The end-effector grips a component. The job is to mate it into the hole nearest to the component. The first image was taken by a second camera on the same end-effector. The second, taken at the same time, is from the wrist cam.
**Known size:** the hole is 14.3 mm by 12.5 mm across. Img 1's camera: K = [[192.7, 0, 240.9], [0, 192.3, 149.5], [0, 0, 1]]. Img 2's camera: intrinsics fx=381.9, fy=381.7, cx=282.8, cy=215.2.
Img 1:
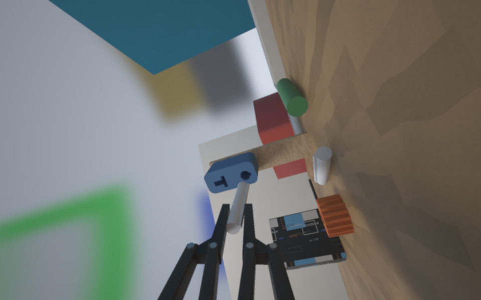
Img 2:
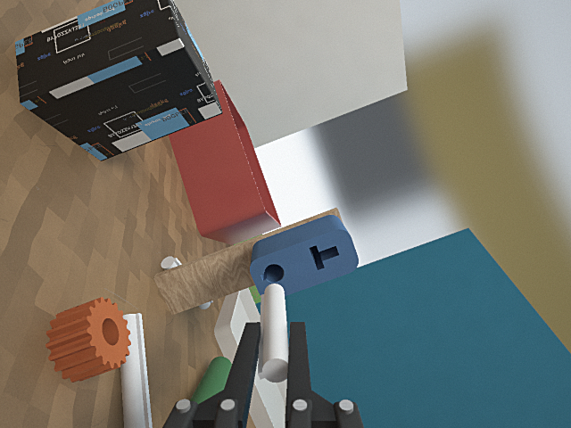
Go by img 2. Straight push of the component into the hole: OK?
Yes. It's lined up and straight, so push it straight in.
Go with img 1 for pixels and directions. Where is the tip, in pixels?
[242, 186]
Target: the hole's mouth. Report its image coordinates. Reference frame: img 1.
[245, 175]
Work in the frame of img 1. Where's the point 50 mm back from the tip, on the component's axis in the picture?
[236, 214]
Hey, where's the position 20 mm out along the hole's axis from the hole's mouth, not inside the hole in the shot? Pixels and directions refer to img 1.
[243, 183]
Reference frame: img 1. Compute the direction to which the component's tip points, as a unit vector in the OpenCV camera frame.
[0.13, -0.32, 0.94]
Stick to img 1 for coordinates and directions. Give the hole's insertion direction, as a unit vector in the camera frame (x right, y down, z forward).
[0.13, -0.32, 0.94]
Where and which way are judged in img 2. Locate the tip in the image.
[274, 292]
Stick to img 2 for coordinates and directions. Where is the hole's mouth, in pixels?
[273, 273]
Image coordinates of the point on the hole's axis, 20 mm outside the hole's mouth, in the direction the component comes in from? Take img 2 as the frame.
[274, 287]
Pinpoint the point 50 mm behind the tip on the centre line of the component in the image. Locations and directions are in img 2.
[275, 344]
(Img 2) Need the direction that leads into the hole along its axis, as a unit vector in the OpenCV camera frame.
[-0.03, -0.26, 0.96]
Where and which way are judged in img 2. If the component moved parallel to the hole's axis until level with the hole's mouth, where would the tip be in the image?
[273, 273]
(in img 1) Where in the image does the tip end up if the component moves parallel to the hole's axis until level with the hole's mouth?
[245, 175]
